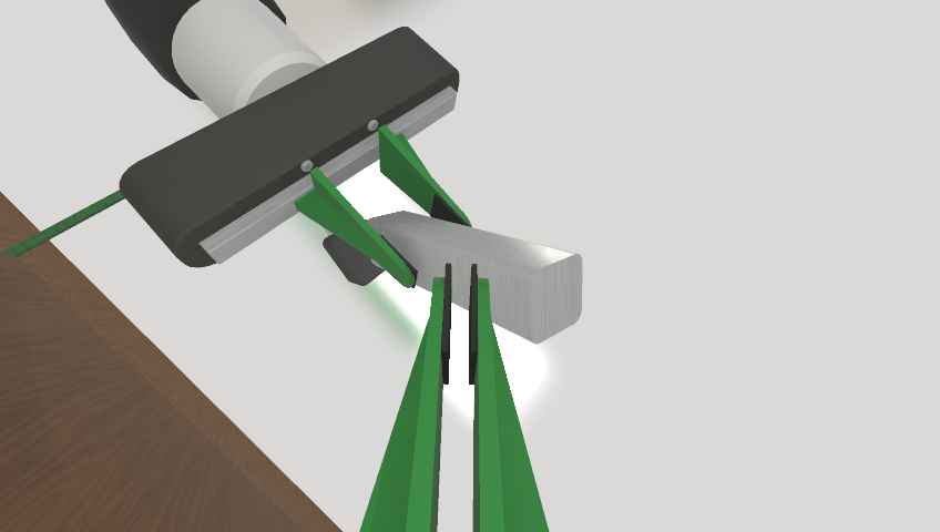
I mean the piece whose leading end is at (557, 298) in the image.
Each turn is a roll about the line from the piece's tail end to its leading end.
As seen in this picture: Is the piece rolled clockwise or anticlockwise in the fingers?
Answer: Clockwise

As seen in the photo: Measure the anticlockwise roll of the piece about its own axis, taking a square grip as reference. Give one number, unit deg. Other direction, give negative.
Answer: -22

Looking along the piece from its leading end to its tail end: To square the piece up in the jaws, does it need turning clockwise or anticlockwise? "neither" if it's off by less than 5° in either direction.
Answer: Anticlockwise
